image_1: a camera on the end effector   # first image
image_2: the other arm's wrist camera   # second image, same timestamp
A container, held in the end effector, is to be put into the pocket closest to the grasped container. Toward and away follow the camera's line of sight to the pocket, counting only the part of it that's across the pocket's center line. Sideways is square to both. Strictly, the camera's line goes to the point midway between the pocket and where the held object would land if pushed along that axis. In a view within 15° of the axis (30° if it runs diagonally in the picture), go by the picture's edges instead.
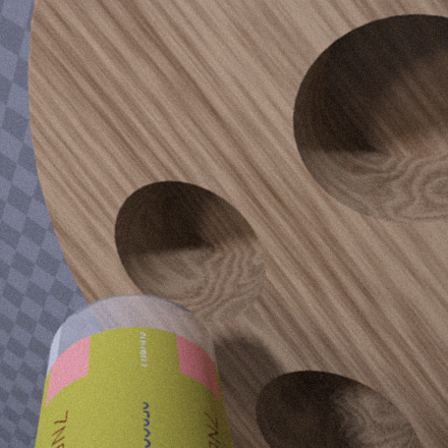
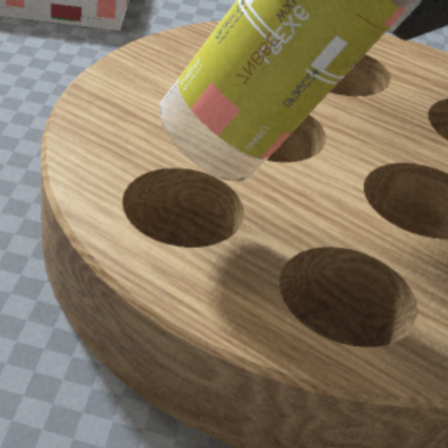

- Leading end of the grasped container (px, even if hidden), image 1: [132, 351]
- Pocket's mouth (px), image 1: [185, 254]
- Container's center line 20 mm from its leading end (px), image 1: [133, 433]
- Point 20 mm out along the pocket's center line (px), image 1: [150, 302]
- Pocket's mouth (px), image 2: [183, 205]
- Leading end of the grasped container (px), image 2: [202, 143]
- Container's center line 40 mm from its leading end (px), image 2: [298, 28]
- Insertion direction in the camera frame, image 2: [-0.04, 0.65, 0.76]
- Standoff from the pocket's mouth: 29.0 mm
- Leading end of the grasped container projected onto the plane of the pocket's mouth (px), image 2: [187, 217]
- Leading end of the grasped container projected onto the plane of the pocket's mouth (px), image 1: [185, 275]
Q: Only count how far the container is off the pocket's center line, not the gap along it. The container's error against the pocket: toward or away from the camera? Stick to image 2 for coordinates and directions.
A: Toward
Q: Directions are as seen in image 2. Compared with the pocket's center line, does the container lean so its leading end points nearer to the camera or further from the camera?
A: Nearer
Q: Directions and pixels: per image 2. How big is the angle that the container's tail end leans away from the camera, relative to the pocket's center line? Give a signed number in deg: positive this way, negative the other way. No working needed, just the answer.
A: 9
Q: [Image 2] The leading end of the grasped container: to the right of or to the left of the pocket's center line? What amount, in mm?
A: Right, 2.2 mm
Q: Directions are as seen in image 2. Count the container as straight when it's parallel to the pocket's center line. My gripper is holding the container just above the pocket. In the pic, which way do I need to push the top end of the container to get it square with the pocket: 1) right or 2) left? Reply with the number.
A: 2
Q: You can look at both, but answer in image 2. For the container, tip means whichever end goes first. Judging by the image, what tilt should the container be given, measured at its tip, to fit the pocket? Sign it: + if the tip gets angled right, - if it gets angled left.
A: 27°
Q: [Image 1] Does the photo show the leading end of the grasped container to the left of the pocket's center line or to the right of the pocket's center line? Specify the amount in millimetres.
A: Right, 3.0 mm
